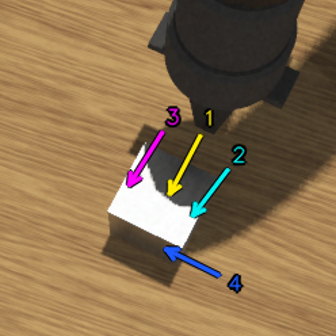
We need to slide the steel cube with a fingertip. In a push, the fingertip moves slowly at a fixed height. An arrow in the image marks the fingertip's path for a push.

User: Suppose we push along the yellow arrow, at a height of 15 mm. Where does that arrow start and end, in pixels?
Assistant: From [200, 135] to [170, 193]

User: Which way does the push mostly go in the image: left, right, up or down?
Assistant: down

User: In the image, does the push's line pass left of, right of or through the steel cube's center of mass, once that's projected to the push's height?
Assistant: Through it

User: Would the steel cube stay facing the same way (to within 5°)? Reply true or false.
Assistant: true
